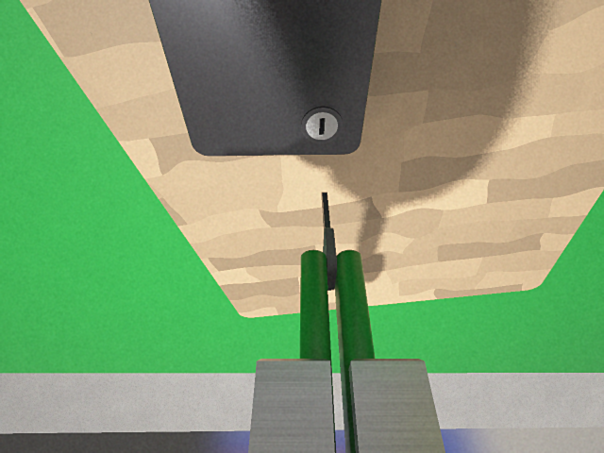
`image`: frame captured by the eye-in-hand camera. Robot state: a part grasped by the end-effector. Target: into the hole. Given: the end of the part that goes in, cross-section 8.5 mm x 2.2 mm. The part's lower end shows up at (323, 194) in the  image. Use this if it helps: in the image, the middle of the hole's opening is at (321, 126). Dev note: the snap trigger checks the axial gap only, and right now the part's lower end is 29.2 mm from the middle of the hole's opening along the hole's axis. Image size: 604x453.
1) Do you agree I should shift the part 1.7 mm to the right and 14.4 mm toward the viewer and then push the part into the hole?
Yes. It's already straight, so go ahead.
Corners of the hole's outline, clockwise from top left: (319, 118), (325, 118), (324, 134), (318, 134)
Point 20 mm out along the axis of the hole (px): (324, 154)
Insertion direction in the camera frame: [-0.02, -0.76, 0.65]
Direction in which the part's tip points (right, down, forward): [-0.02, -0.76, 0.65]
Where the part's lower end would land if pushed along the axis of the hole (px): (320, 152)
